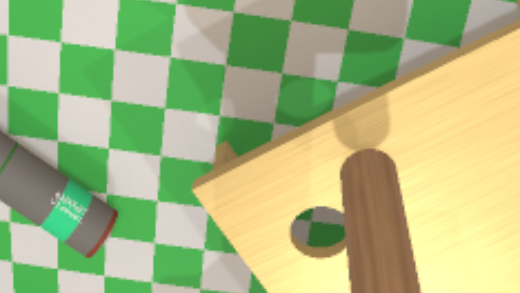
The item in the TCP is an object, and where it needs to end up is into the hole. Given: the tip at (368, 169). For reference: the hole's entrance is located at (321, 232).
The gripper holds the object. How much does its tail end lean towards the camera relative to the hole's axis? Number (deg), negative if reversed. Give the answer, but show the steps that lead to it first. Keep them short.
If it were straight, the object would be seen about 31° from end-on
It's seen about 31° from end-on
Its tail end leans 31 - 31 = 0°
Final answer: 0
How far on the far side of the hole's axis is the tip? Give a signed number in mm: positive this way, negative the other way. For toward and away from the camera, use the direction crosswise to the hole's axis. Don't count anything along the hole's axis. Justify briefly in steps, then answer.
Tip at (368, 169), hole at (321, 232)
Gap along the axis ≈ 5.5 mm
Pushed straight in, it lands at (366, 157)
Its miss has a component of 71.7 px towards the camera
Scale that way ≈ 3.84 px/mm
Offset = 71.7 / 3.84 = 18.7 mm
Final answer: -18.7
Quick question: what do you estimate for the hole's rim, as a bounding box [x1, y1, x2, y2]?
[289, 206, 352, 258]
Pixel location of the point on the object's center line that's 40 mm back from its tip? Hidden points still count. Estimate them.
(385, 288)
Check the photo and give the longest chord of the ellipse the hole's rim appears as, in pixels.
63 px
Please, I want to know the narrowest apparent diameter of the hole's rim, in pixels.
52 px
